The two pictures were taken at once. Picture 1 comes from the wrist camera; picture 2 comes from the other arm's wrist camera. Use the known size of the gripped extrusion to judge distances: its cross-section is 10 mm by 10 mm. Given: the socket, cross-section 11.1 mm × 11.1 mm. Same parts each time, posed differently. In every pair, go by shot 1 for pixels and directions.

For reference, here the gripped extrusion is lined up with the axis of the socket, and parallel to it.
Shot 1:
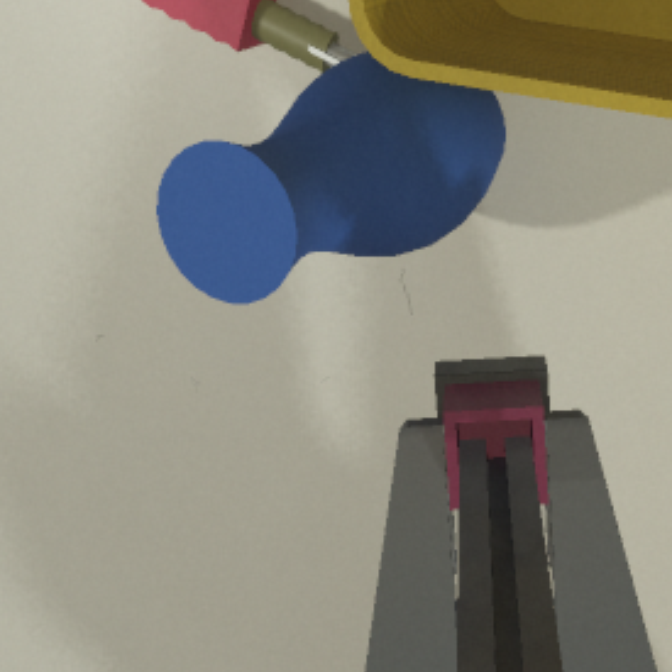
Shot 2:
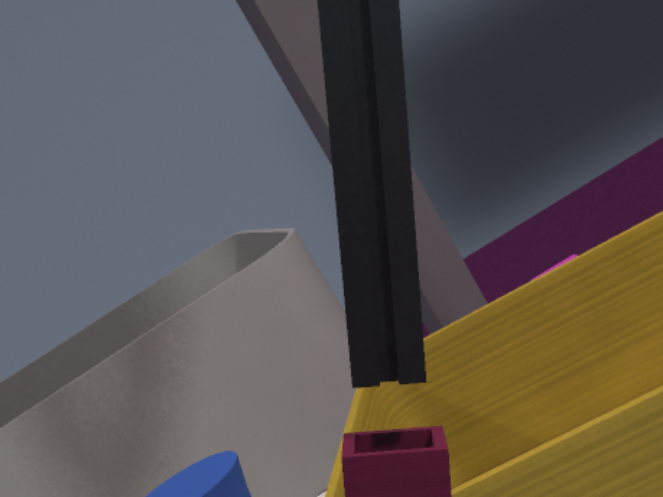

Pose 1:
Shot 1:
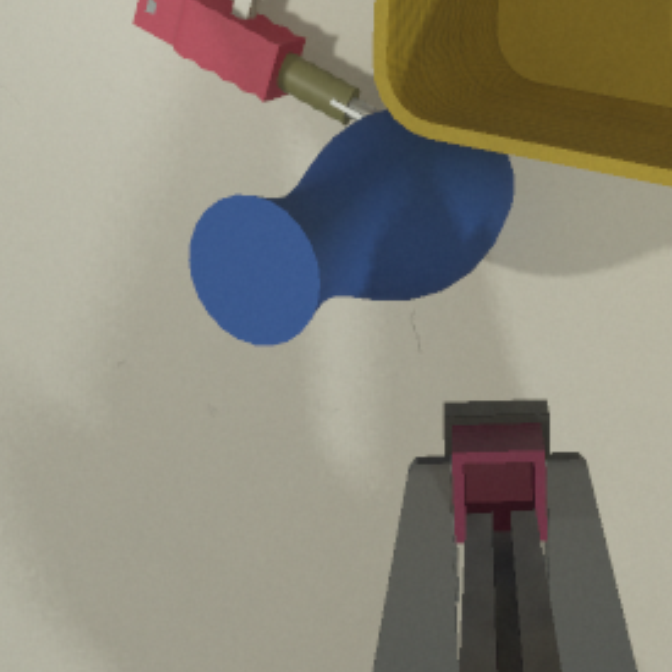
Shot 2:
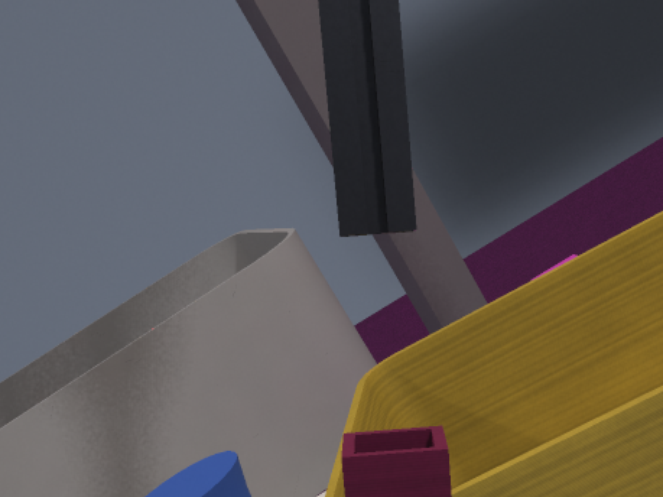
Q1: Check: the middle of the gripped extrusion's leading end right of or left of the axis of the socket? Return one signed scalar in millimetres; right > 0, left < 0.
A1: 0
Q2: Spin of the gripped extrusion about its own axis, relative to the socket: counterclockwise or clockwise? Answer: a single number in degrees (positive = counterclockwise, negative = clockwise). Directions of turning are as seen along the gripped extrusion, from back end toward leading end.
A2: 2
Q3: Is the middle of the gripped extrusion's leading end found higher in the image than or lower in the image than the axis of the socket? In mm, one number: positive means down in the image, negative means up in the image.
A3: 0
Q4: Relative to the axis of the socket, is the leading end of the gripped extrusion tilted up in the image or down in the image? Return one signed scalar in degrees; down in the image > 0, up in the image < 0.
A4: 5
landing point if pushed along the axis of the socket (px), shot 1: (500, 499)
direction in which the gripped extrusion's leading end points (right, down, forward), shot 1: [-0.04, -0.29, 0.96]
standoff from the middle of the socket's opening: 29 mm

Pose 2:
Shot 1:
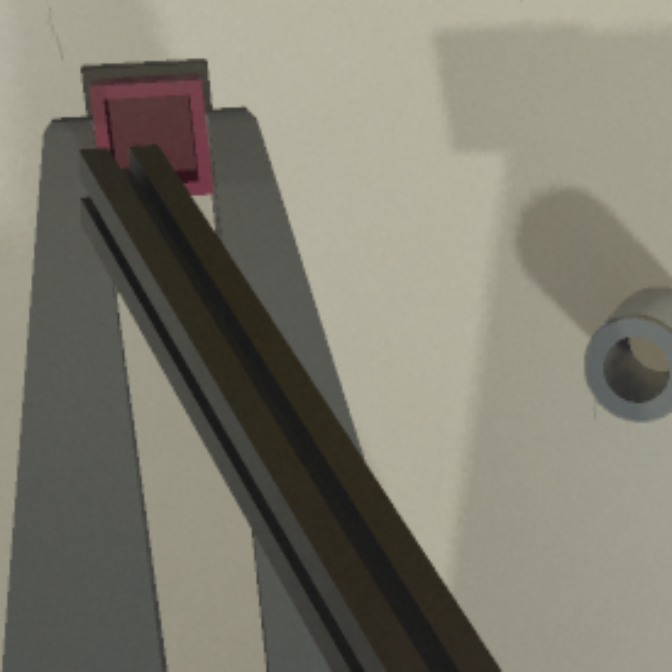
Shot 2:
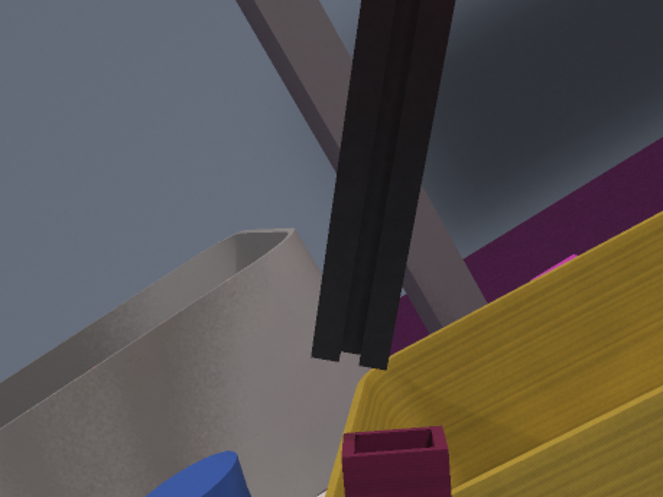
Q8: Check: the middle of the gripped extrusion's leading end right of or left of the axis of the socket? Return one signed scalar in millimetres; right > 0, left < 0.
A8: -4
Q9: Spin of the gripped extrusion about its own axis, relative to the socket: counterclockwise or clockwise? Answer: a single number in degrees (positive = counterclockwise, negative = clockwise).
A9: -3
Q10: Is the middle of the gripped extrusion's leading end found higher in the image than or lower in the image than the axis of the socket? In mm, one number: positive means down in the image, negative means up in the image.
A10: 4
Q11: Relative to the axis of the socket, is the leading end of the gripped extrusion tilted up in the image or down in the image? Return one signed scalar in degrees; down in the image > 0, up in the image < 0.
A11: -20
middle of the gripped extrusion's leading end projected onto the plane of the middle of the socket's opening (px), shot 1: (120, 174)
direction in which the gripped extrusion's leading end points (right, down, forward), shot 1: [-0.41, -0.63, 0.66]
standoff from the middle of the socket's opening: 14 mm

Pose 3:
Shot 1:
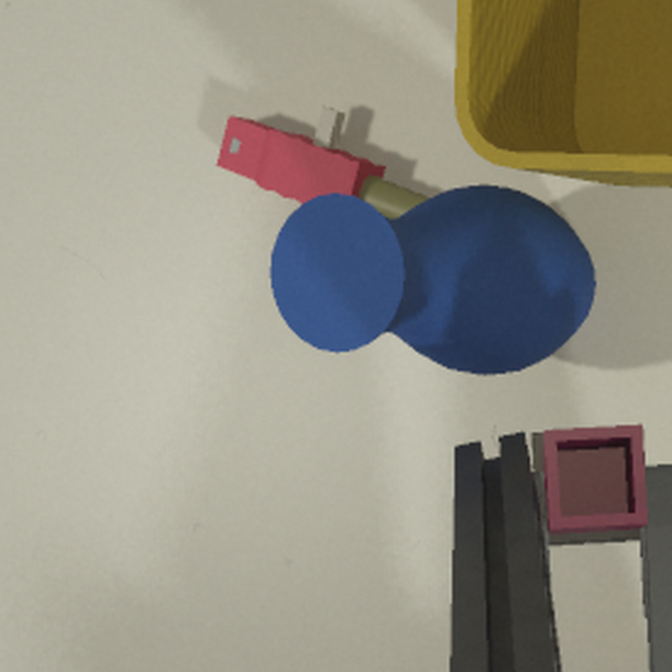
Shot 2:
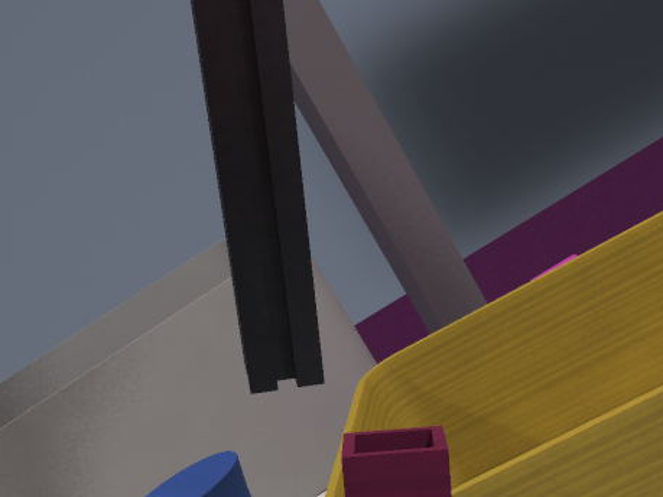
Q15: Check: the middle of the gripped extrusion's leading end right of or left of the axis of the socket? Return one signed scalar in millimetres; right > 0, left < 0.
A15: -14
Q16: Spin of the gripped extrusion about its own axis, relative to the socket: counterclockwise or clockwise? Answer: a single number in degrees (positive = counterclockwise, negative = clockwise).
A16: 9
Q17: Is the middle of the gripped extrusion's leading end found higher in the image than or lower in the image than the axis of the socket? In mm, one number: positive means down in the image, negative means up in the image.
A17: 0
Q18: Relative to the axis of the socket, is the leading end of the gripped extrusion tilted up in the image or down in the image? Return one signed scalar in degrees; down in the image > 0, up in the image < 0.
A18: -17
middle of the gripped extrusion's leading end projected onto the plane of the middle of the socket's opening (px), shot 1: (497, 477)
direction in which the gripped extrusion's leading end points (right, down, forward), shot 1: [-0.05, -0.38, 0.93]
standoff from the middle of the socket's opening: 11 mm
